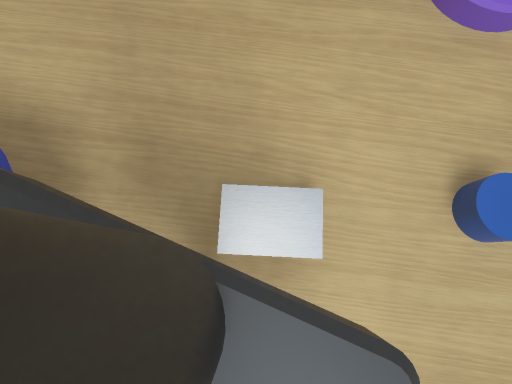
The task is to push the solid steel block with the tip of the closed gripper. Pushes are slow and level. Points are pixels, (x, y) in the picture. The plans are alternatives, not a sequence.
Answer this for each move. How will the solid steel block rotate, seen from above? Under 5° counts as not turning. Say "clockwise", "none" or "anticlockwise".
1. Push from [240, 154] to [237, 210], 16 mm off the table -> anticlockwise
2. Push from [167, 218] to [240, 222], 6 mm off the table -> none
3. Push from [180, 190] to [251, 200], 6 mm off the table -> clockwise
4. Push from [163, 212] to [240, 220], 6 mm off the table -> none
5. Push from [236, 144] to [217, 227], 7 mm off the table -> anticlockwise
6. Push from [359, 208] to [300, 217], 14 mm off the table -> none
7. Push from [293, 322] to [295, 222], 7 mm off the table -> anticlockwise
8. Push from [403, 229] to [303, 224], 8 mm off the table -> none
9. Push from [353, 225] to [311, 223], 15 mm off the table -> none
